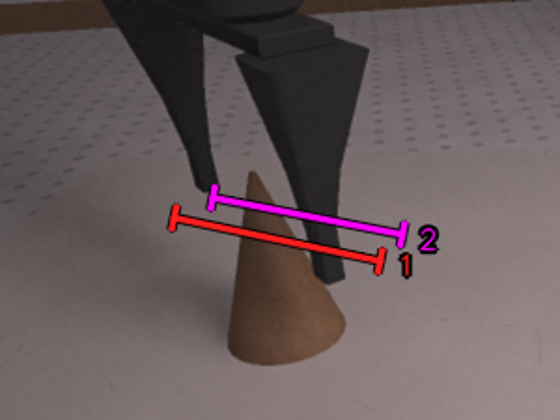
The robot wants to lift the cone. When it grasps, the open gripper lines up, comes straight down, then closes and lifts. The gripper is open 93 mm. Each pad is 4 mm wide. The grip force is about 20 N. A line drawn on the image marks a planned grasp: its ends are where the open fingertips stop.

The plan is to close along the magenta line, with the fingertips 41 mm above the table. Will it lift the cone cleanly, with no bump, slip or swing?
No
